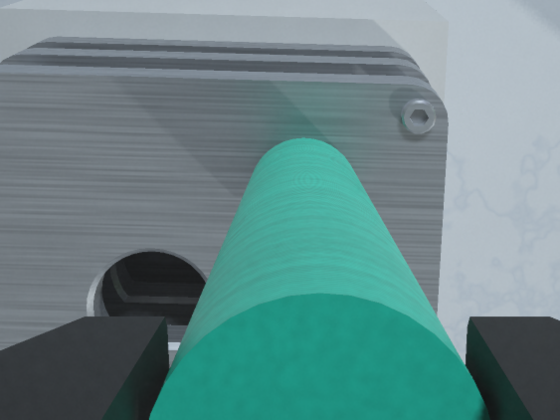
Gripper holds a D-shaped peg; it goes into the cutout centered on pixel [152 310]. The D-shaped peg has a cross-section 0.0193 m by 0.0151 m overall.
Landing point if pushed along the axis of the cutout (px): [303, 188]

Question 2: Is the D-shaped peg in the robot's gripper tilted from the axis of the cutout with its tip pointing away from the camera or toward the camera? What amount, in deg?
Away, 11 deg

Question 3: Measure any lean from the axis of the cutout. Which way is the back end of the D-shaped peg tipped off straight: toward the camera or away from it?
The back end is tipped toward the camera.
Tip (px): [303, 192]
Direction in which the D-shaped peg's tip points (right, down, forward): [-0.02, 0.01, 1.00]
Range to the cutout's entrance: 16.7 cm
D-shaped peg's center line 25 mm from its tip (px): [304, 216]

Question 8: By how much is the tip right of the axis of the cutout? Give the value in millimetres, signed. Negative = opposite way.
21
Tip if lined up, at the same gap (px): [150, 315]

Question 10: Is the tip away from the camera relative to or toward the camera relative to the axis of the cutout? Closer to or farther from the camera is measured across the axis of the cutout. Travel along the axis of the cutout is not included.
Toward
